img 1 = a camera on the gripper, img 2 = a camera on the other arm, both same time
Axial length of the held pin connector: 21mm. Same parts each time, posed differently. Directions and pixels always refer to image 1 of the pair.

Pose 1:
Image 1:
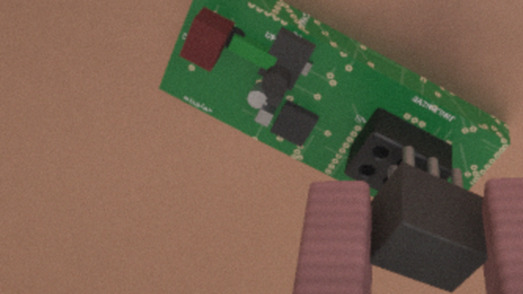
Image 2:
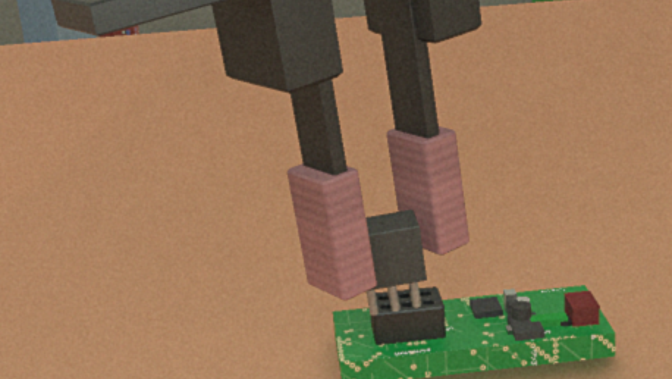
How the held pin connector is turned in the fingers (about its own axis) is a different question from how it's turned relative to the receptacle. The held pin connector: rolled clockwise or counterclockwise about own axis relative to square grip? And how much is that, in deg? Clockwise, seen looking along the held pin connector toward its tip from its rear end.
Clockwise, 32°
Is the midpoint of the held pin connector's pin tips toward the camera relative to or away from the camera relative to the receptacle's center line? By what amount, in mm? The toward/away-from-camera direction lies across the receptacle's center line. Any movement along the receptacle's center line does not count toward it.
Toward, 2.5 mm
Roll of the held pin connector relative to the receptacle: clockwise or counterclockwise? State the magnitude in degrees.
0°

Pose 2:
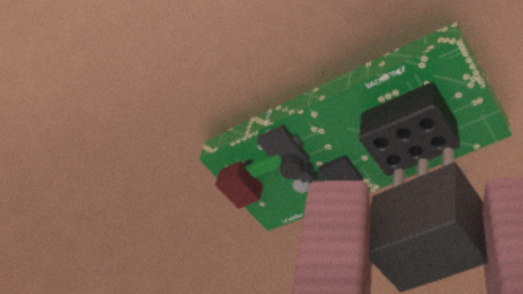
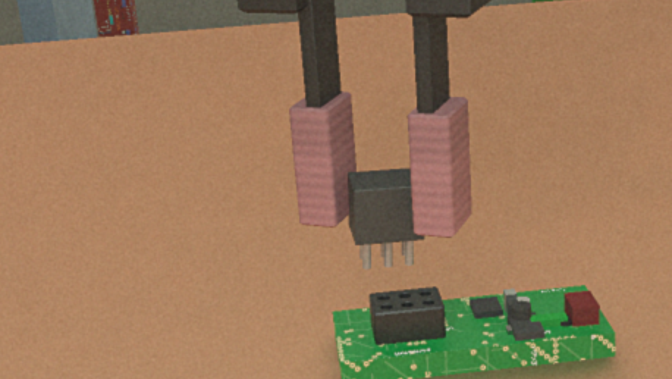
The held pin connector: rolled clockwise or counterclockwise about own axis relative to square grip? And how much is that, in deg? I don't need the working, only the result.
Counterclockwise, 30°
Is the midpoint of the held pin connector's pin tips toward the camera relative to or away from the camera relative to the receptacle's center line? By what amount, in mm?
Toward, 1.9 mm
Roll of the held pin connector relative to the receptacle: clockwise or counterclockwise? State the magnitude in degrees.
Counterclockwise, 3°

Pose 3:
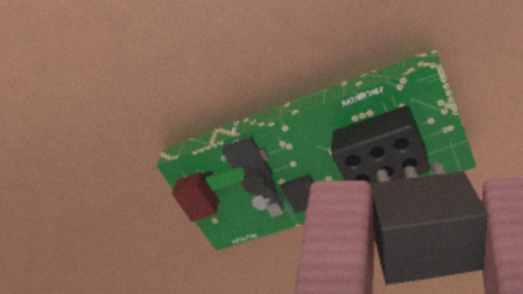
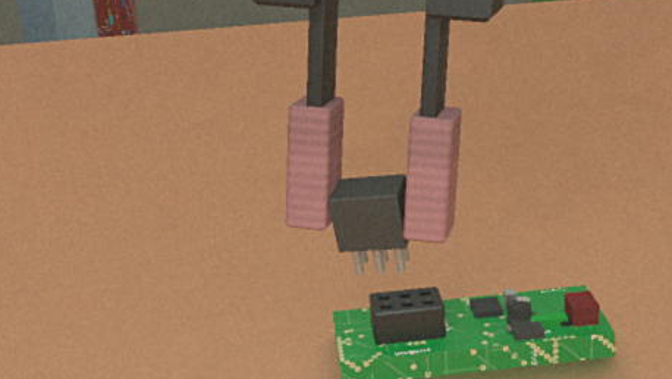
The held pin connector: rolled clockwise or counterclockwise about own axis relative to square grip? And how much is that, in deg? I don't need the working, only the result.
Counterclockwise, 1°
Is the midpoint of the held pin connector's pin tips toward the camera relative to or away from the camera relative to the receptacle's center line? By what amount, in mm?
Toward, 1.6 mm
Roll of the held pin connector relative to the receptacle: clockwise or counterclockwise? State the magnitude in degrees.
Clockwise, 18°

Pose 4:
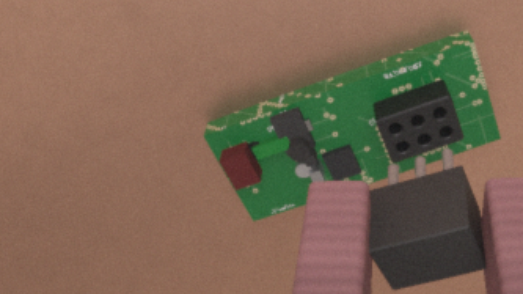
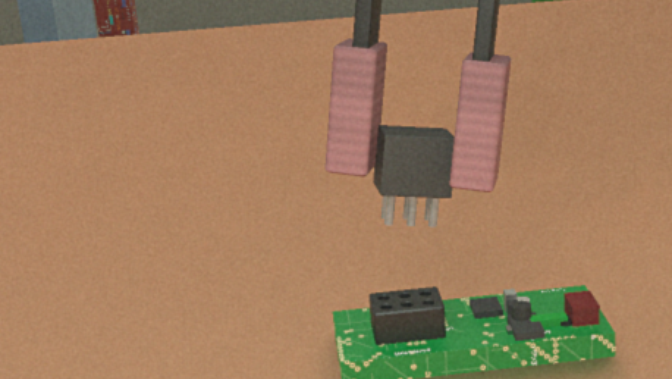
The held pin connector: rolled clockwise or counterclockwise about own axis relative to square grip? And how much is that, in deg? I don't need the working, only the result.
Counterclockwise, 19°
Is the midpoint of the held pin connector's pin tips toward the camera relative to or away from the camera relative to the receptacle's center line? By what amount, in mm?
Toward, 5.6 mm
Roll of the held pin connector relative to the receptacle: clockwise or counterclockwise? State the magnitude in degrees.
Counterclockwise, 3°

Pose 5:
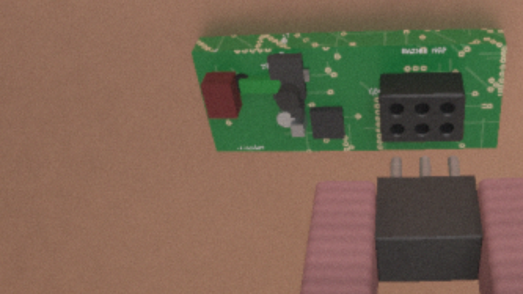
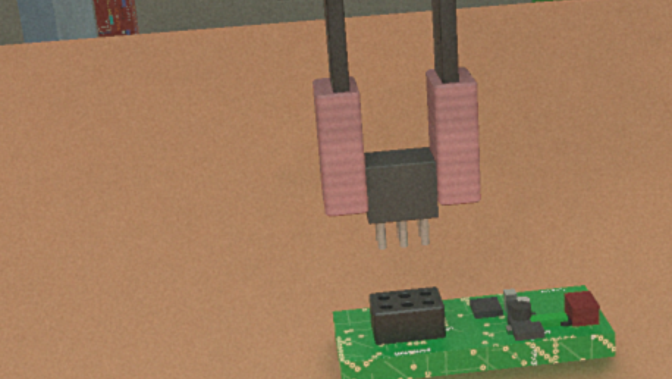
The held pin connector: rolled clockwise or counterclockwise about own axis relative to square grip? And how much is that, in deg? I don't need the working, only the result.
0°
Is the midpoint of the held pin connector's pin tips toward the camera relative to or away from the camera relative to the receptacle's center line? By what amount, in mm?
0.0 mm
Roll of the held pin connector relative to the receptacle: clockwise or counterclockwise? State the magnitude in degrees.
0°
